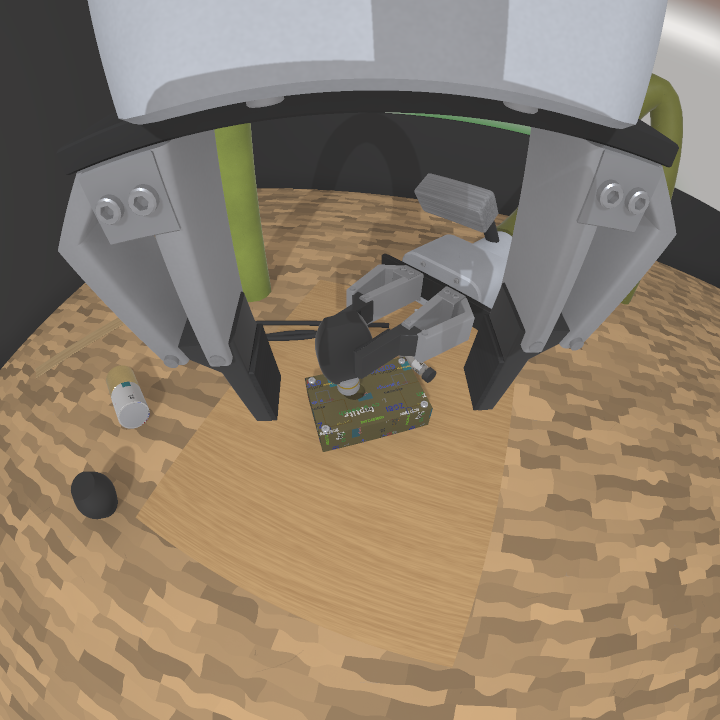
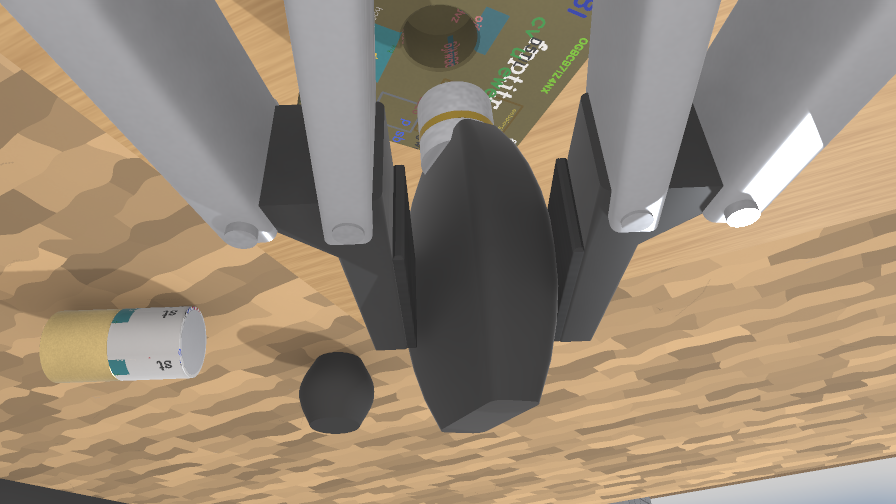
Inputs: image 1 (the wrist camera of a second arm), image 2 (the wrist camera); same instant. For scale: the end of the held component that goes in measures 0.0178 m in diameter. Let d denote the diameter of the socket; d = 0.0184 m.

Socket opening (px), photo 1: (354, 390)
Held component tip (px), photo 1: (348, 386)
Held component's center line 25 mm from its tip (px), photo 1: (346, 367)
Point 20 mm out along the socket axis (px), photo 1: (354, 374)
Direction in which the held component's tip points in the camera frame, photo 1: [0.03, 0.63, 0.78]
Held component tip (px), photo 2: (453, 106)
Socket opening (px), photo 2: (439, 39)
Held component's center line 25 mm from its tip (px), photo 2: (463, 192)
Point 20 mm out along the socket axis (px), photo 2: (442, 96)
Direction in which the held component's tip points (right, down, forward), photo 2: [-0.08, -0.87, 0.49]
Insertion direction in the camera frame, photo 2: [-0.04, -0.82, 0.57]
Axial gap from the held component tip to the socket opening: 14.4 mm
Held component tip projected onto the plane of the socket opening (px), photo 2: (451, 66)
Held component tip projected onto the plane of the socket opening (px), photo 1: (348, 397)
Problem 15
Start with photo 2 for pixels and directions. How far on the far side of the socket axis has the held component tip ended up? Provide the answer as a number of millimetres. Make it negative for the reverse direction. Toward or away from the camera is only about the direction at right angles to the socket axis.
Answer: 8.4
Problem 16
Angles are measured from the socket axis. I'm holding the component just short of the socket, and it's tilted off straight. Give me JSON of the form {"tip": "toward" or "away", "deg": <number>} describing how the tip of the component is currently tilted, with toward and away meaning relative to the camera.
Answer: {"tip": "toward", "deg": 6}
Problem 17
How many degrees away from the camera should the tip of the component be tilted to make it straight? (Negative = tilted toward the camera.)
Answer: 6°
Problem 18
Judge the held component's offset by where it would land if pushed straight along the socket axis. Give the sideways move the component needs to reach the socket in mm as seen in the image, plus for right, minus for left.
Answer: -2.5 mm
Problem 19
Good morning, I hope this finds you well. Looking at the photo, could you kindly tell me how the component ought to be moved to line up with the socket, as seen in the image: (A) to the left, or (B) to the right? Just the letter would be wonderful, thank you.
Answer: A
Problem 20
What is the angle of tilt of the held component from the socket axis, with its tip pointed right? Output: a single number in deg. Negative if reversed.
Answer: -2
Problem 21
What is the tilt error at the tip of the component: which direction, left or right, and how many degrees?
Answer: Left, 2°
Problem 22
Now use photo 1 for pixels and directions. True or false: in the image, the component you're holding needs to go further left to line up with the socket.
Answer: False
